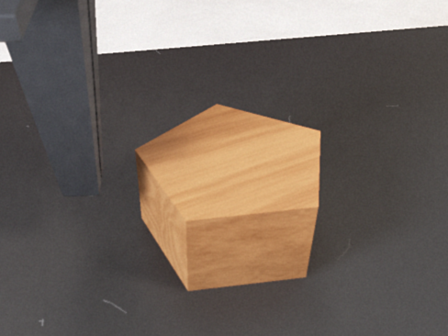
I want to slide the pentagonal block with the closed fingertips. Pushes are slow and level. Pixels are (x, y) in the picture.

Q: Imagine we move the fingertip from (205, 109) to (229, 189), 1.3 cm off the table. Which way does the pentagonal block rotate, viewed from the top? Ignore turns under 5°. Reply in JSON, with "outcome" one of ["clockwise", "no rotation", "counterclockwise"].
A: {"outcome": "no rotation"}
